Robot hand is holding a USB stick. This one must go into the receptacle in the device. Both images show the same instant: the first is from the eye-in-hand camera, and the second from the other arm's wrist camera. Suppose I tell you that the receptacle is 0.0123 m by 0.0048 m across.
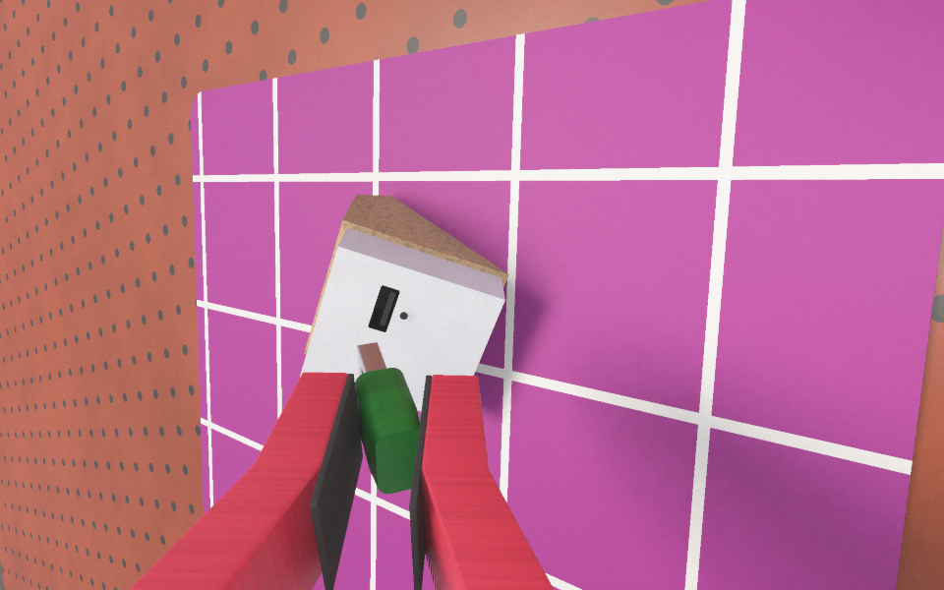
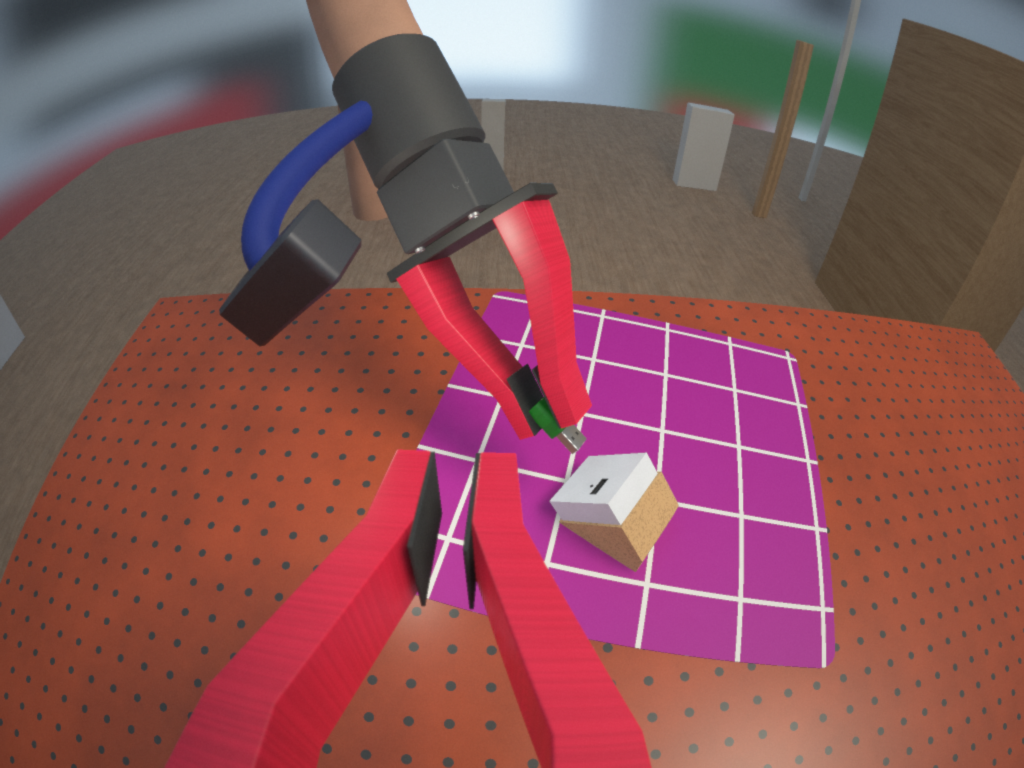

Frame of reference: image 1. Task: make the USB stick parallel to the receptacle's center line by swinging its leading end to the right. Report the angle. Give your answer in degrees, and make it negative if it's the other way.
18.6
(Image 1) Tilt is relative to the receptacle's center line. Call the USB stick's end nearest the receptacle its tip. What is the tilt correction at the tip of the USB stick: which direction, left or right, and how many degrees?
Right, 18.6°
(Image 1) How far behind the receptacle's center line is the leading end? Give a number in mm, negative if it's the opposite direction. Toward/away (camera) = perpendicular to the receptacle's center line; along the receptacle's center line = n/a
2.3
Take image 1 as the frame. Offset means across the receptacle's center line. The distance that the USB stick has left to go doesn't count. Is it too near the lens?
No
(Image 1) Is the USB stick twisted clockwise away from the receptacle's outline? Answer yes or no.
No
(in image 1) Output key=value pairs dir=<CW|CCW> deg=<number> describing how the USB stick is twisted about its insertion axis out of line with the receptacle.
dir=CCW deg=19.3
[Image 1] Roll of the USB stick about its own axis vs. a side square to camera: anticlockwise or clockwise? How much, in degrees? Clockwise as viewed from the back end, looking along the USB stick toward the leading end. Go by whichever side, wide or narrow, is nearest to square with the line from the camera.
clockwise, 11.3°
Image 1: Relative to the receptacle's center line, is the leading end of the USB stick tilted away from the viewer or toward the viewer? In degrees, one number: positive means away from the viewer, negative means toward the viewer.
-2.1
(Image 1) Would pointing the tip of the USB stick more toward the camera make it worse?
Yes
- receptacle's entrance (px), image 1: (383, 309)
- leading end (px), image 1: (368, 365)
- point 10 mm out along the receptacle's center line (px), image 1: (379, 327)
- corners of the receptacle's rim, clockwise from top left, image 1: (381, 284), (400, 290), (386, 332), (367, 327)
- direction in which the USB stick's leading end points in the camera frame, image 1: [-0.32, -0.49, 0.81]
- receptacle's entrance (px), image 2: (599, 486)
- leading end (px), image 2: (579, 446)
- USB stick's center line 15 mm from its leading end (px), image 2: (559, 424)
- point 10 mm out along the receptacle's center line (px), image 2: (589, 471)
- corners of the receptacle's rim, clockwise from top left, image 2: (602, 478), (608, 478), (595, 494), (589, 494)
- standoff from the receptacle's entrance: 23.8 mm
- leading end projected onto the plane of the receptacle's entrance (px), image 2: (601, 483)
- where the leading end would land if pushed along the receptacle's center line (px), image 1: (380, 317)
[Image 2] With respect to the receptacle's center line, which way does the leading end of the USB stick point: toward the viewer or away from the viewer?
toward
